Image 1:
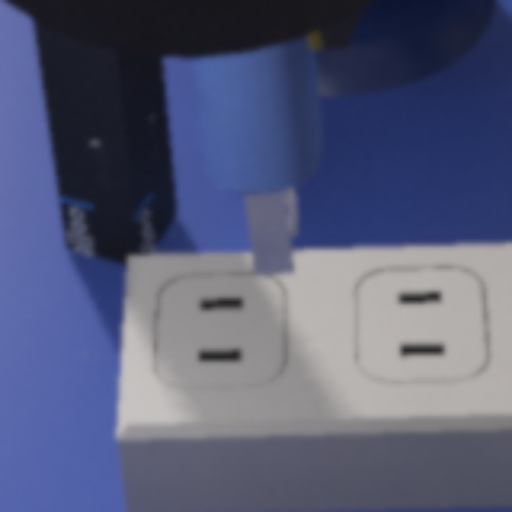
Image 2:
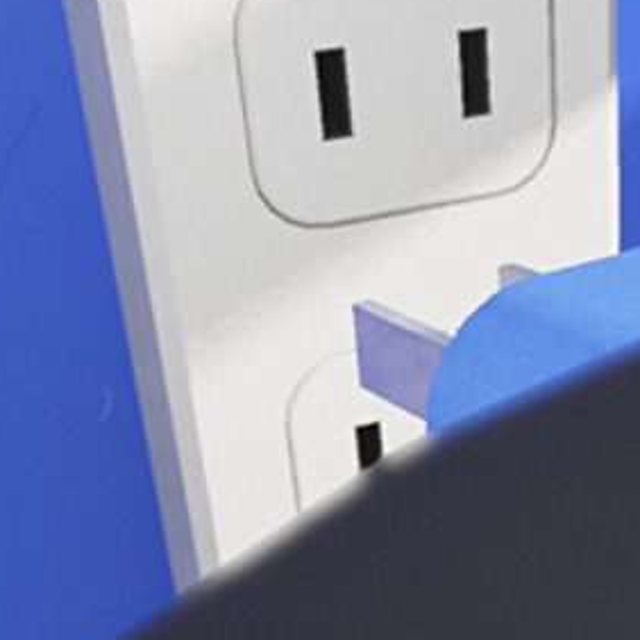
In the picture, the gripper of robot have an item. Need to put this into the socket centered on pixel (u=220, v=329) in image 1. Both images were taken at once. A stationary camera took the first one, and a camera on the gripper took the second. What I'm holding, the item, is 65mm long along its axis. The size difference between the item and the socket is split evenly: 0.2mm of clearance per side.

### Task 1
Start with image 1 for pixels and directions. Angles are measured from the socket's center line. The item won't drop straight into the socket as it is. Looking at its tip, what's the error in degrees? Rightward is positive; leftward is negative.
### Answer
+3°

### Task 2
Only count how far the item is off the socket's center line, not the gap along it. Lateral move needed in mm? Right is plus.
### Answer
-10.3 mm

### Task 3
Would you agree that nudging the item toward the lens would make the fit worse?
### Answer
Yes

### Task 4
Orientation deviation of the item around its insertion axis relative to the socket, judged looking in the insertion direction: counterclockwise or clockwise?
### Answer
clockwise

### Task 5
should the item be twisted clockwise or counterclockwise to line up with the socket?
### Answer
counterclockwise

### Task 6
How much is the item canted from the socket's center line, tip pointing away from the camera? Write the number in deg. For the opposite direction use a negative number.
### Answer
-13

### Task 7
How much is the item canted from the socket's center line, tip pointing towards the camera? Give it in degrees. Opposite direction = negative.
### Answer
13

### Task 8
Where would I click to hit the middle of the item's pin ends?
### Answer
(277, 253)

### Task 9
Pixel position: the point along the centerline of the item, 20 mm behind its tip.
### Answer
(264, 142)

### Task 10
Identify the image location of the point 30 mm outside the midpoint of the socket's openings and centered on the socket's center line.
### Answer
(209, 196)

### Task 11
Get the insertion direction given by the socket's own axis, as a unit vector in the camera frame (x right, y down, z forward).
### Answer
[0.06, 0.63, 0.77]

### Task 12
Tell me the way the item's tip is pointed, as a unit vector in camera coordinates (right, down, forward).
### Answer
[0.12, 0.79, 0.61]

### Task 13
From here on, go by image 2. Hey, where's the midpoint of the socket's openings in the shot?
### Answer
(405, 83)

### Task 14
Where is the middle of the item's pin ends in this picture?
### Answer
(434, 321)

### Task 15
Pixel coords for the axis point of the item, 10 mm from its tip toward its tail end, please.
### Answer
(516, 358)

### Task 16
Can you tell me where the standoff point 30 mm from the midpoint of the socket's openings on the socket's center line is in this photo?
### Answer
(559, 187)

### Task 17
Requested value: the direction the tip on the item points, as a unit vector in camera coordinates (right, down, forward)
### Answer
[-0.62, -0.34, 0.71]

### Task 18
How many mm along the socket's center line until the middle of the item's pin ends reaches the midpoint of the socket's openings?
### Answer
24.0 mm

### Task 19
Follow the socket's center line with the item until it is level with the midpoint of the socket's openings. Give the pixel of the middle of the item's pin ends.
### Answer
(332, 221)

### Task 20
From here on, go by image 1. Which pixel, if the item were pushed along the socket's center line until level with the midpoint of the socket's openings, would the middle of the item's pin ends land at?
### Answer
(283, 359)
